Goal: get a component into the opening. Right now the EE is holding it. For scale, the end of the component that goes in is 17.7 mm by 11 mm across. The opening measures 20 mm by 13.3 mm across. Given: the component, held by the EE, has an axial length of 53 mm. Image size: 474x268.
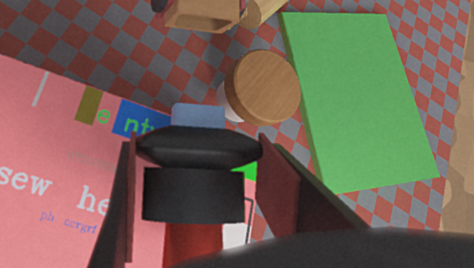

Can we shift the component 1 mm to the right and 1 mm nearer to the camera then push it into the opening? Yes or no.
Yes. It's already straight, so go ahead.
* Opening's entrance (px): (201, 23)
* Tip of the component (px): (196, 106)
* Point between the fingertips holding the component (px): (196, 165)
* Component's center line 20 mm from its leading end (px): (195, 167)
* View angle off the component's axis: 82.0°
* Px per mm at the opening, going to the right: 2.8
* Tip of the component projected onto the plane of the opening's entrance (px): (197, 24)
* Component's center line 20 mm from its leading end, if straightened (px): (195, 167)
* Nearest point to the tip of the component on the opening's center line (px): (199, 106)
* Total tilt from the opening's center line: 0.0°
